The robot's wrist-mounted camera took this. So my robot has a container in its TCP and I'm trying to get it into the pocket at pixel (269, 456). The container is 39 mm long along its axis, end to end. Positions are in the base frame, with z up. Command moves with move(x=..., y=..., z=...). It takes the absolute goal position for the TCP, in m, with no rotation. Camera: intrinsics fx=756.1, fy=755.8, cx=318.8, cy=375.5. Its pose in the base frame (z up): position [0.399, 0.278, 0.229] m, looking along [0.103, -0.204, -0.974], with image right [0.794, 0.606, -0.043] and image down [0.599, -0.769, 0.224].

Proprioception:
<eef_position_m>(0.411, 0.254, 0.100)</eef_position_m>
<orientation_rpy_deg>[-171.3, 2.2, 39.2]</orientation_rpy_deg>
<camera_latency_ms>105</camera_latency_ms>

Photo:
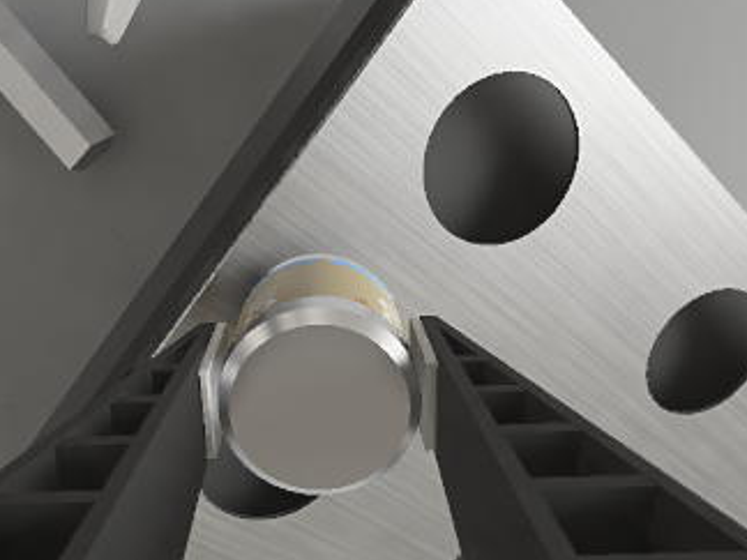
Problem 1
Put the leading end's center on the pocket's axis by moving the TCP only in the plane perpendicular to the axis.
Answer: move(x=0.423, y=0.222, z=0.095)

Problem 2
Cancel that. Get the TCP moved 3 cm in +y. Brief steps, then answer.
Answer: Now at (0.411, 0.254, 0.100)
Move by (0.000, 0.030, 0.000)
x: 0.411 + 0.000 = 0.411
y: 0.254 + 0.030 = 0.284
z: 0.100 + 0.000 = 0.100
Final answer: move(x=0.411, y=0.284, z=0.100)
